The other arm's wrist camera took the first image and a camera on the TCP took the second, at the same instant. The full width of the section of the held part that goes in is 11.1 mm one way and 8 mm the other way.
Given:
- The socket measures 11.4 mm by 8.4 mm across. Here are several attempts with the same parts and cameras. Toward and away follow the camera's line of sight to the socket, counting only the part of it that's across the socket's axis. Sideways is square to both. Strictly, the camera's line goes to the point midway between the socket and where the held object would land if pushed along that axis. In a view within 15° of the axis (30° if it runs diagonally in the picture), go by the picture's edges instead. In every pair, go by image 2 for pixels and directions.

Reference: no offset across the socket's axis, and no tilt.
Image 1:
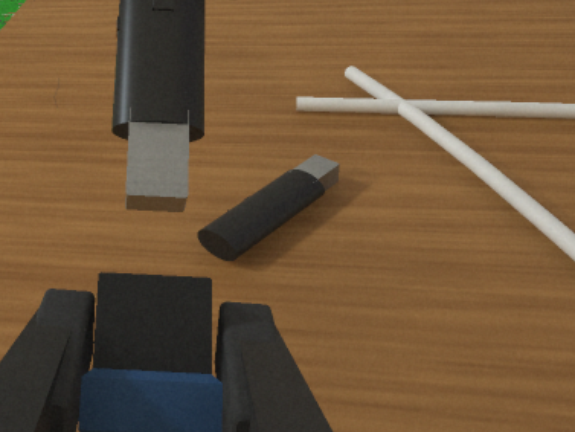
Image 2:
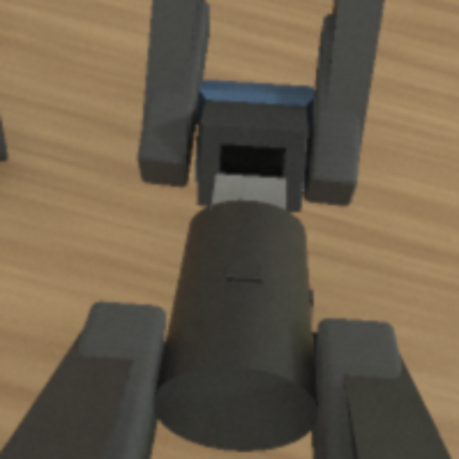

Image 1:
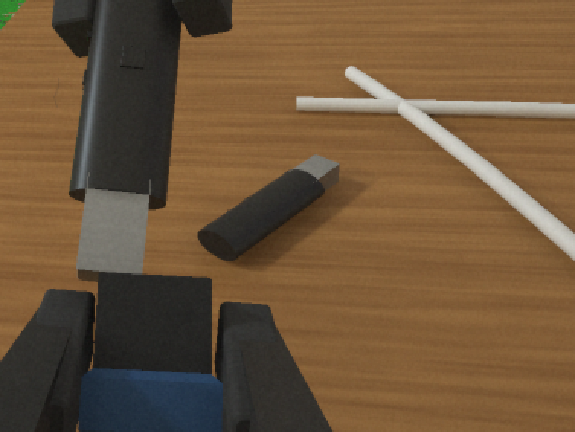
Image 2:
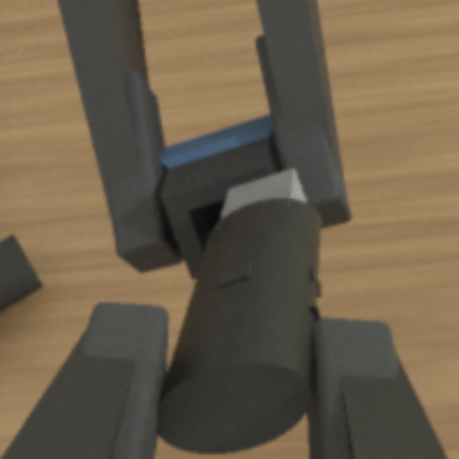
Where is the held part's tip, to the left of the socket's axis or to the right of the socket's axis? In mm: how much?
right, 6.4 mm
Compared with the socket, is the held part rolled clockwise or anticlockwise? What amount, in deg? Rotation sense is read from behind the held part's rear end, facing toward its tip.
anticlockwise, 2°
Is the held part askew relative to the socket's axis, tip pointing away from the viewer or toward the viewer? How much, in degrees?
toward, 1°
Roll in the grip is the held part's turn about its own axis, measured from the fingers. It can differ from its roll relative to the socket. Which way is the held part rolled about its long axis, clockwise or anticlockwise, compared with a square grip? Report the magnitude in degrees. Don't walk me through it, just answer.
anticlockwise, 24°
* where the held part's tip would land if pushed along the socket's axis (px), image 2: x=270, y=198
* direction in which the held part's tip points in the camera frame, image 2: [0.11, -0.30, 0.95]

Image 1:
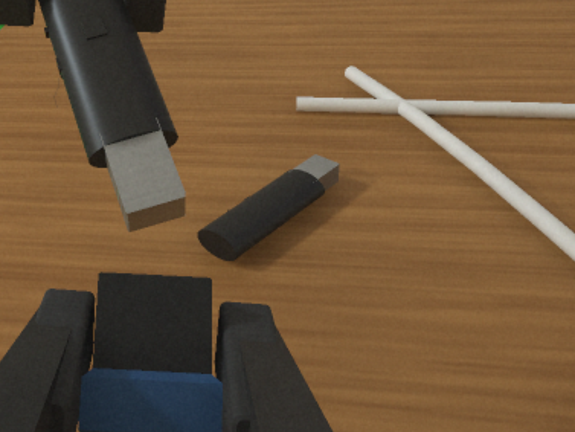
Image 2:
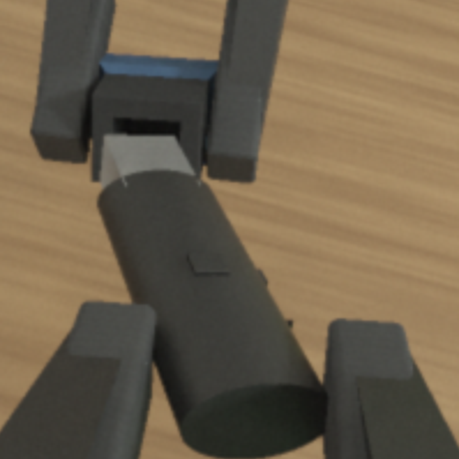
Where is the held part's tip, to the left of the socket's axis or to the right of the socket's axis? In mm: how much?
left, 0.7 mm
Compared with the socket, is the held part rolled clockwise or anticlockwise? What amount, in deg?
clockwise, 4°
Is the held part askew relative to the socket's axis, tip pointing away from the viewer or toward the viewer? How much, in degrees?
toward, 2°
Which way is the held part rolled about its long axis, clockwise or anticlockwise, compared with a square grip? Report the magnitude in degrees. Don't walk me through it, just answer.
clockwise, 5°
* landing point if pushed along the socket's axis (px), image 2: x=145, y=134
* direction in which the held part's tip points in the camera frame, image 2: [-0.26, -0.43, 0.86]
